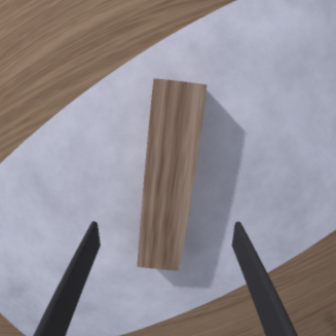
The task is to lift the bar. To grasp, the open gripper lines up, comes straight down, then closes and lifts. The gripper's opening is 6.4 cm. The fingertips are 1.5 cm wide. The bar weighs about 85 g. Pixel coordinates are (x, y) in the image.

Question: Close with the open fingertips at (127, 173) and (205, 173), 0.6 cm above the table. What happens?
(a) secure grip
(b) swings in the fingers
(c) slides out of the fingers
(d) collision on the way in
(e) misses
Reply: a
